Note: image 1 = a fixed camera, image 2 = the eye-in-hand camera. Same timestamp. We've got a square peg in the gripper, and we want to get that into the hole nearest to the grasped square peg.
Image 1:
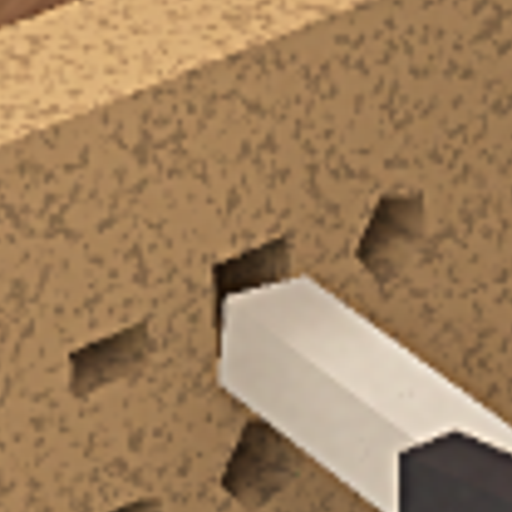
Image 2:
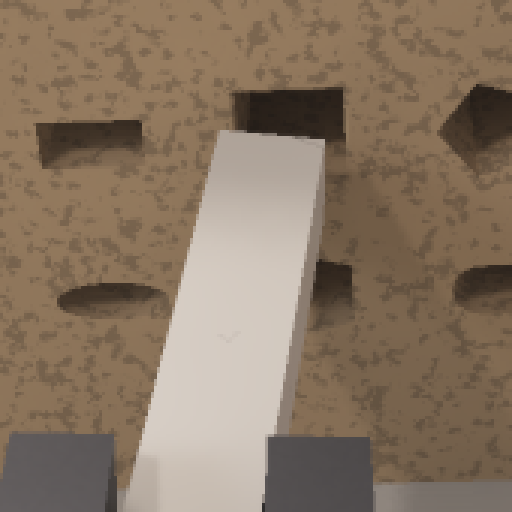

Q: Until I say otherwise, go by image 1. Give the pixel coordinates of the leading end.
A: [260, 328]
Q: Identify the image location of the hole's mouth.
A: [255, 296]
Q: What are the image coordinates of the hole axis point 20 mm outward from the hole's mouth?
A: [374, 354]
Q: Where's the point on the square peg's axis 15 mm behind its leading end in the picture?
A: [337, 387]
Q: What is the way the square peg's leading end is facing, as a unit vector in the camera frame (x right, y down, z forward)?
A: [-0.56, -0.47, 0.69]
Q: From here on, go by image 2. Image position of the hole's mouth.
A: [291, 137]
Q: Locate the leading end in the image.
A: [272, 172]
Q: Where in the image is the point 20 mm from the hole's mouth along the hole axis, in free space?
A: [285, 263]
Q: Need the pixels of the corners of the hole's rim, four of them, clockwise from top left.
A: [233, 94], [342, 90], [348, 179], [242, 183]
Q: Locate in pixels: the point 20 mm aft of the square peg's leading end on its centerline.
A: [242, 317]
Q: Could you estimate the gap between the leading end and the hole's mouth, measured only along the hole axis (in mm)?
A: 3.1 mm
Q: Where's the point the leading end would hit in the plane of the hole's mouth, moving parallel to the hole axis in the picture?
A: [274, 154]
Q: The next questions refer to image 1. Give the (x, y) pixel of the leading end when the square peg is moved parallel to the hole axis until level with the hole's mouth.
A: [242, 319]
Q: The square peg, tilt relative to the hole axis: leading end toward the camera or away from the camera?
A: away
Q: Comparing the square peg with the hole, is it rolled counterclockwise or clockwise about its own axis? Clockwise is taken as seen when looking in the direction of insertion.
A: clockwise
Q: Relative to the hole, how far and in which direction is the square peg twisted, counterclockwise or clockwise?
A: It's twisted 5° clockwise.
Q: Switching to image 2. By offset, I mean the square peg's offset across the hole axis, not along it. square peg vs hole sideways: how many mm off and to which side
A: 1.7 mm, left
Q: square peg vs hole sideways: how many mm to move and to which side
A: 1.7 mm, right
